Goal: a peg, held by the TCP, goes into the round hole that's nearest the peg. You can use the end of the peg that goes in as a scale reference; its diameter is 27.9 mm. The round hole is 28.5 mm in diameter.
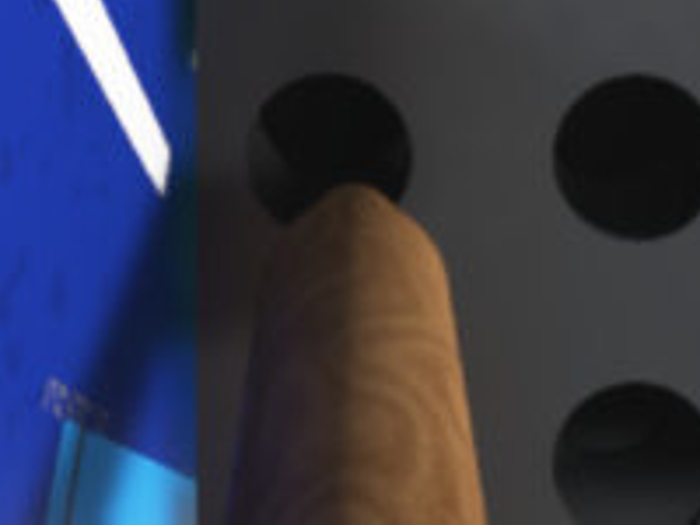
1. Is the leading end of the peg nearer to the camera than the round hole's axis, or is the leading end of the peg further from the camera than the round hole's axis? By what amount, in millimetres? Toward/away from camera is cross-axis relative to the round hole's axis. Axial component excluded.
10.8 mm further
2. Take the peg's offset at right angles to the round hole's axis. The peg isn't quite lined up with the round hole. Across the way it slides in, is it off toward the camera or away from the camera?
away
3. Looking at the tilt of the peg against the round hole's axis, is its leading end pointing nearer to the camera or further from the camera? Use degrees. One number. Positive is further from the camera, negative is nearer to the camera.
0
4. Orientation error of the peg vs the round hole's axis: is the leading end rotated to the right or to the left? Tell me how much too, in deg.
0°
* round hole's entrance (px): (328, 156)
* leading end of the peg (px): (353, 222)
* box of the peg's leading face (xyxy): [315, 184, 391, 260]
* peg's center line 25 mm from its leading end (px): (353, 336)
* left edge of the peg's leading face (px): (315, 221)
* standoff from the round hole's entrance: 0.2 mm
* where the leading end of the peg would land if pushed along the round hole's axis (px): (353, 221)
